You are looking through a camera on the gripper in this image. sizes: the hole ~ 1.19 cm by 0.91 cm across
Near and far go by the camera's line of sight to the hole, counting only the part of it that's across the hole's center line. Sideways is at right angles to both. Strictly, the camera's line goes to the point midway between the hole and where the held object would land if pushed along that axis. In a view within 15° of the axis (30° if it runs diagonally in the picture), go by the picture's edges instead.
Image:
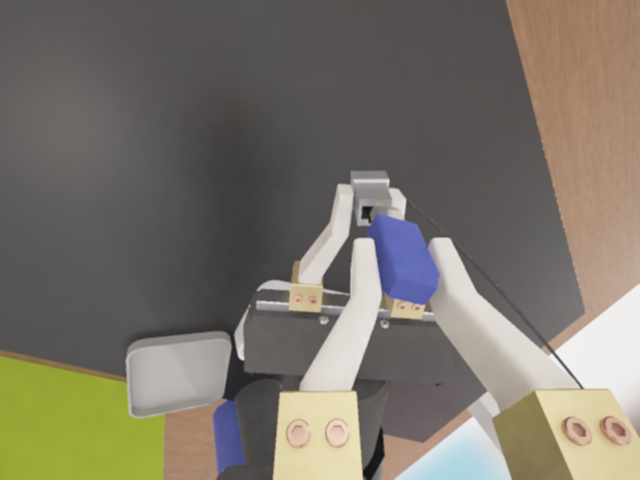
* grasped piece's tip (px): (385, 211)
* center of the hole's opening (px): (374, 212)
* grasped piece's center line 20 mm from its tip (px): (393, 237)
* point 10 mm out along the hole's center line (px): (377, 224)
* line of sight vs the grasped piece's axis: 32.1°
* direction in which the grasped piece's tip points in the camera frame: [-0.01, -0.57, 0.82]
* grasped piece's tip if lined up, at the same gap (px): (375, 217)
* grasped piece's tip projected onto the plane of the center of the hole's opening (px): (383, 206)
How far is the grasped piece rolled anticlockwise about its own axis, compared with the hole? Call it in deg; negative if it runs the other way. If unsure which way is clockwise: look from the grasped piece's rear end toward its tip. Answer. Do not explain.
-18.6
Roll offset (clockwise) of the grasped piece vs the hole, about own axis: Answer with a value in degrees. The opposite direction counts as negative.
18.6
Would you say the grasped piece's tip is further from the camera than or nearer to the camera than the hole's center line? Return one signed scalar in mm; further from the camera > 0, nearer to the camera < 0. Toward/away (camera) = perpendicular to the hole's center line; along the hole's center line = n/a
-2.0
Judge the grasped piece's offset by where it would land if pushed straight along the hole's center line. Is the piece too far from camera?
No
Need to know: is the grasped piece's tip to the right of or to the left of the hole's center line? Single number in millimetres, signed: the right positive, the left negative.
4.6
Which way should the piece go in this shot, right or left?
It should go left.
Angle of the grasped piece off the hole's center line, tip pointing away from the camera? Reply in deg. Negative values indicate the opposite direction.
-0.1
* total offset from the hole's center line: 5.0 mm
